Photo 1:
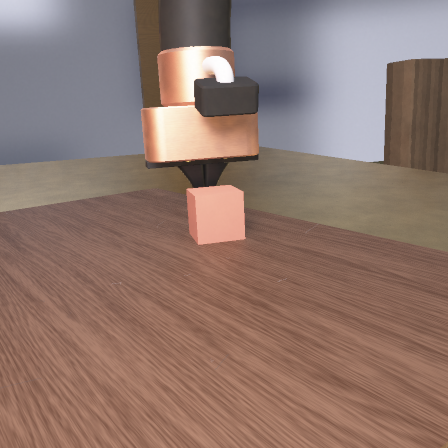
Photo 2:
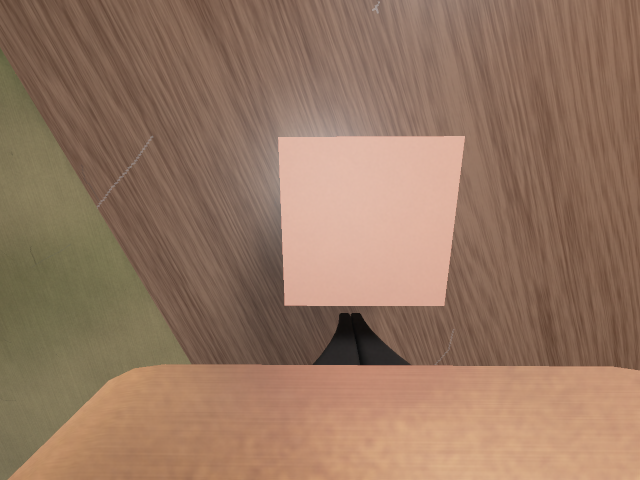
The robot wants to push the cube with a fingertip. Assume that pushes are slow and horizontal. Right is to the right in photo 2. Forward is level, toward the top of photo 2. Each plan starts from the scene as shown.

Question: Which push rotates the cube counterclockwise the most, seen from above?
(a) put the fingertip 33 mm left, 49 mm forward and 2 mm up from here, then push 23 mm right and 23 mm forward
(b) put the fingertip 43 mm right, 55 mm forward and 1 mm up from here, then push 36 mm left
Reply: (b)

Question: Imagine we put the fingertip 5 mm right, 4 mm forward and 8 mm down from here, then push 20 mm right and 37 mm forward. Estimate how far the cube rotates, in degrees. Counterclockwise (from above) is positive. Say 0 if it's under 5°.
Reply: 34

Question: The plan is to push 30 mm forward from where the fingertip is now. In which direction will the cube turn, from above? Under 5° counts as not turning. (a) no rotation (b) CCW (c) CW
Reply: a

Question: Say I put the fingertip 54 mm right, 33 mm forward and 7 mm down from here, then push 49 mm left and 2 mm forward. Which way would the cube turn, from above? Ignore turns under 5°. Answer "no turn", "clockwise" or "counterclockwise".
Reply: clockwise

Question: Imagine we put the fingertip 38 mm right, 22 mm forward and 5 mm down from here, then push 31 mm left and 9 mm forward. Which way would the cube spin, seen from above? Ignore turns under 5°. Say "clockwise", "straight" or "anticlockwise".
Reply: clockwise

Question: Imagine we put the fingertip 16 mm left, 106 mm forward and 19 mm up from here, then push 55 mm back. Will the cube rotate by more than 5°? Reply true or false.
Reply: true

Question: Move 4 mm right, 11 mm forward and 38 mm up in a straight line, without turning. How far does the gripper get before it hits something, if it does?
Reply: All the way

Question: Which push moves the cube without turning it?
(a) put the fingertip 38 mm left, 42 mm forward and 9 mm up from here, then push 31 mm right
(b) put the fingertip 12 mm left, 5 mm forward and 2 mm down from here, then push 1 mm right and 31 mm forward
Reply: (a)

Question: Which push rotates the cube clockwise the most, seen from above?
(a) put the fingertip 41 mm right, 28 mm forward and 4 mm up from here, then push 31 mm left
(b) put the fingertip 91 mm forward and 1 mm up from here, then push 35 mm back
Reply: (a)

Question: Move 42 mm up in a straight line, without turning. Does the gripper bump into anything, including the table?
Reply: No

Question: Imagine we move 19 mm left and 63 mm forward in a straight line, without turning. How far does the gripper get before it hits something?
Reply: About 16 mm

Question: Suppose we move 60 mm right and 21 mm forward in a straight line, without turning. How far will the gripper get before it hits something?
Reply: All the way
